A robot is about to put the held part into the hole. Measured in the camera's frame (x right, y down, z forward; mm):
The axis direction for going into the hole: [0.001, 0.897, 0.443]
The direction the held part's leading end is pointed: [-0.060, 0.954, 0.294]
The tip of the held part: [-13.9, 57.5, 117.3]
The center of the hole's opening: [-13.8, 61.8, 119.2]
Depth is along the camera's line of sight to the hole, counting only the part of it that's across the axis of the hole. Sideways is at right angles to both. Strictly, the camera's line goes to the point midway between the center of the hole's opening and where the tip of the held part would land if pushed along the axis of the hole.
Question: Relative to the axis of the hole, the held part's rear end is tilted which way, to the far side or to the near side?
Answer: Far side

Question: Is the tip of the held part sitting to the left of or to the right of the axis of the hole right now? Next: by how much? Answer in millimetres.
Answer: Left, 0.1 mm

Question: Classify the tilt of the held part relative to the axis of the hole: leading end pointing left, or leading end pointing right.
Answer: Left
